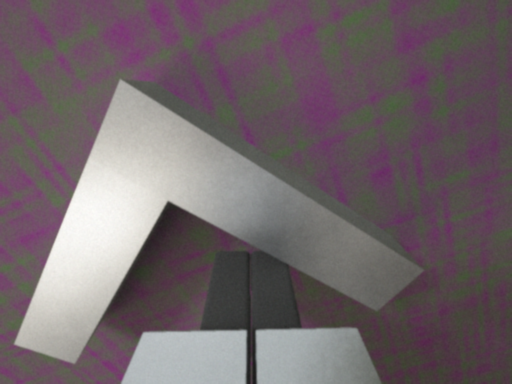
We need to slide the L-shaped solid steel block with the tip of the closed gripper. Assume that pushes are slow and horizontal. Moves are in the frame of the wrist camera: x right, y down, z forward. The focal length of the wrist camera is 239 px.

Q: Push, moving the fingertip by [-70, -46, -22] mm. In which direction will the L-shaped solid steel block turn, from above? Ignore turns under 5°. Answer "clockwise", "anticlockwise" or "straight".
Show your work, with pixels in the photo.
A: The push goes from [250, 269] to [9, 137].
In the photo, it goes mostly left.
The center of mass is at [191, 231].
The push's line passes through the center of mass.
Pushing left, through the center of mass, slides it with almost no turn.
Answer: straight

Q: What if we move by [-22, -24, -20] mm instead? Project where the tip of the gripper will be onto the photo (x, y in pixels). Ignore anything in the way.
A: [174, 211]

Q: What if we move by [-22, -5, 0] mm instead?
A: [194, 256]

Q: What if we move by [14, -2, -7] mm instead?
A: [288, 269]

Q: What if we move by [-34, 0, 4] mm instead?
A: [166, 266]
